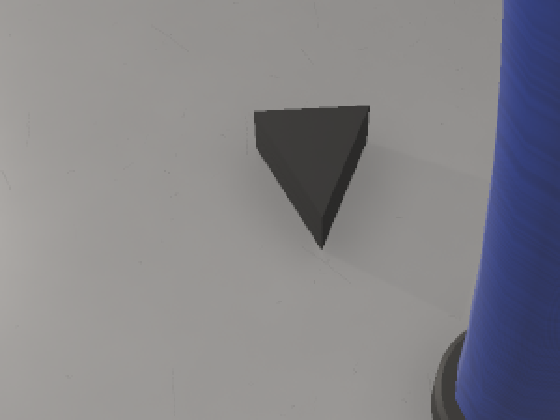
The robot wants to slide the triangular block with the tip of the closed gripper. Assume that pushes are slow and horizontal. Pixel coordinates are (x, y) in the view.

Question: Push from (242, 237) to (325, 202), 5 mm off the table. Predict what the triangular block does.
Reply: It slides, and turns counterclockwise by about 30° (seen from above).
